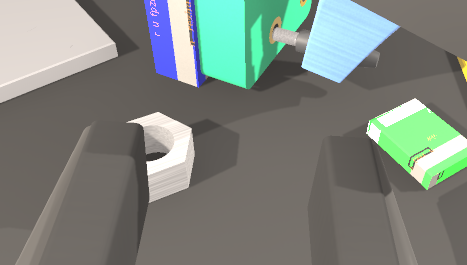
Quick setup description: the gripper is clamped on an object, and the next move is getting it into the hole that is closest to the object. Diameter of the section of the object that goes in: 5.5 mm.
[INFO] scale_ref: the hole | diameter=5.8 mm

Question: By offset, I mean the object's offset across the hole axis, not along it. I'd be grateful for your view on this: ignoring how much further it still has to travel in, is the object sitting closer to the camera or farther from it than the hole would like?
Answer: closer
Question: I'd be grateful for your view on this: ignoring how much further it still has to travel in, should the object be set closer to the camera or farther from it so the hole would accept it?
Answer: farther
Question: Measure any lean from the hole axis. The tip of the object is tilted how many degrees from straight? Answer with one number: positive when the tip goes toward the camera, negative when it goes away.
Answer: +4°
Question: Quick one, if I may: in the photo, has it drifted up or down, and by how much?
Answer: Down, 1 mm
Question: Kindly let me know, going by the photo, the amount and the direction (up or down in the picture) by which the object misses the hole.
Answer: Down, 1 mm
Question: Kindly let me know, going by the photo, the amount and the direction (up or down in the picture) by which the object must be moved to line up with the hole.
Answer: Up, 1 mm
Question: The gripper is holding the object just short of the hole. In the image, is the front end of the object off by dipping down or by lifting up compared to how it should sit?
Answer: down
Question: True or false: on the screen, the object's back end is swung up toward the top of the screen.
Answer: True
